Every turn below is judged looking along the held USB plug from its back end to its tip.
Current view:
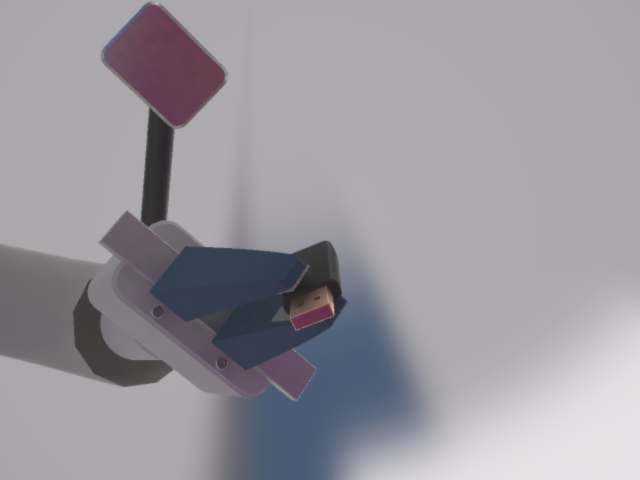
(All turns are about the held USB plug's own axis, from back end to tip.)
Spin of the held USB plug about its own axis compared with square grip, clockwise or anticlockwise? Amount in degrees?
Anticlockwise, 23 degrees

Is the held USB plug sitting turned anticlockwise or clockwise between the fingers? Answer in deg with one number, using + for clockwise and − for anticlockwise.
-23
